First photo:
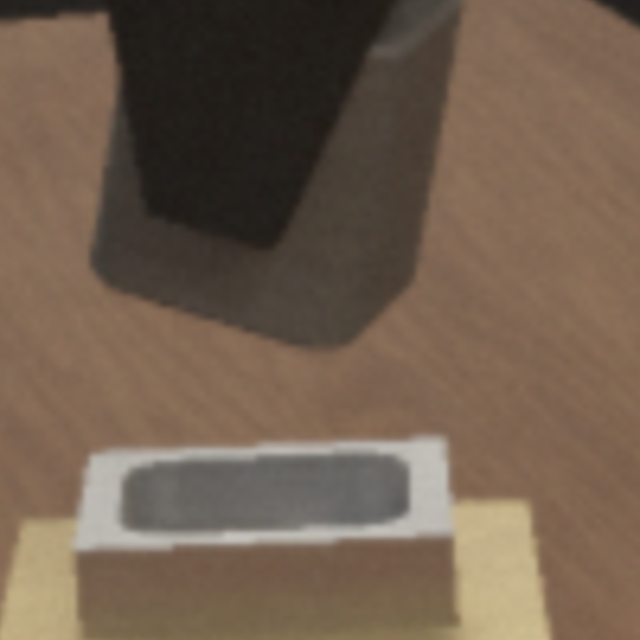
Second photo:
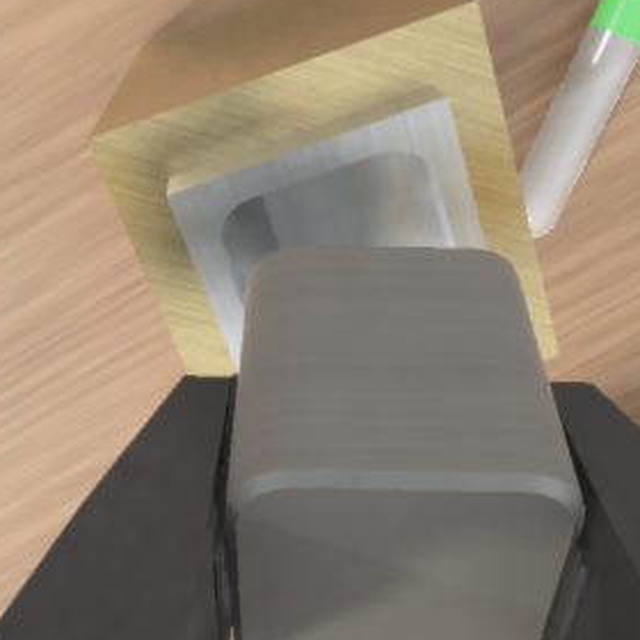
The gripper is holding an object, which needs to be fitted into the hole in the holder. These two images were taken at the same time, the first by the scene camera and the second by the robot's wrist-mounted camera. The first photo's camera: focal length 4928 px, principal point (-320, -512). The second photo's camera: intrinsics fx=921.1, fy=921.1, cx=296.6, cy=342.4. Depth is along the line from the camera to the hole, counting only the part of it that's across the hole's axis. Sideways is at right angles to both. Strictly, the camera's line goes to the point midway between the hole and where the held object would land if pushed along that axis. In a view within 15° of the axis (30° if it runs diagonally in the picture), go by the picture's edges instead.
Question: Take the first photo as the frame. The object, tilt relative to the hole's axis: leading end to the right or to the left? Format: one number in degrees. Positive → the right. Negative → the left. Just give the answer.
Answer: -12.5
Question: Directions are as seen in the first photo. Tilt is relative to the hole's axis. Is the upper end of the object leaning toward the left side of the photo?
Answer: No
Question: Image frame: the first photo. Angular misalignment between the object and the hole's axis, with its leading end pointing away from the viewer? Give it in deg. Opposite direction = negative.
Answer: 10.7
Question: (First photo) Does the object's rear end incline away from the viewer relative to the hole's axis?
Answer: No
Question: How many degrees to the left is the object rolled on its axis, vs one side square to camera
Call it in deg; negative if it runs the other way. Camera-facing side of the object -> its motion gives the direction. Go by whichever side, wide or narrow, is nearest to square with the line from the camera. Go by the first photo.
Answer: 15.9
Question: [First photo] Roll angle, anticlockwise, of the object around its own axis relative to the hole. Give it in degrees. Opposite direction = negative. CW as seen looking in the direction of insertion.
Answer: -18.4
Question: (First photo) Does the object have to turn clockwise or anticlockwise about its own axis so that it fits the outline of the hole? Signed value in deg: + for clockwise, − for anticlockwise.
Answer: -18.4
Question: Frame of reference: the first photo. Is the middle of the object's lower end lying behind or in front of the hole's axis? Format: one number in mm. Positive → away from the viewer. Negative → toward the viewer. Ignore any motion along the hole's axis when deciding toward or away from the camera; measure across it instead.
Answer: 0.2
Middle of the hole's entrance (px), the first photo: (264, 492)
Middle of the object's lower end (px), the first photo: (252, 277)
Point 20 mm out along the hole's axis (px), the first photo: (251, 300)
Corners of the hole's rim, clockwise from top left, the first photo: (126, 461), (407, 449), (412, 525), (114, 537)
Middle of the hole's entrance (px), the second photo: (349, 277)
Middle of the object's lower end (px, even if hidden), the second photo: (377, 348)
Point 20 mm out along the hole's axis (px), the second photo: (371, 338)
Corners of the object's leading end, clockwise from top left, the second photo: (255, 247), (515, 251), (480, 434), (260, 430)
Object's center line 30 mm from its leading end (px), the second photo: (394, 568)
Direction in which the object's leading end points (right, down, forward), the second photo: [0.02, -0.64, 0.77]
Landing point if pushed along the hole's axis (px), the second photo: (350, 279)
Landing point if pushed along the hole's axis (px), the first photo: (267, 491)
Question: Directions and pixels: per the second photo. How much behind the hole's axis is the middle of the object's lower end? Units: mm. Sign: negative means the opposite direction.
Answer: 0.3
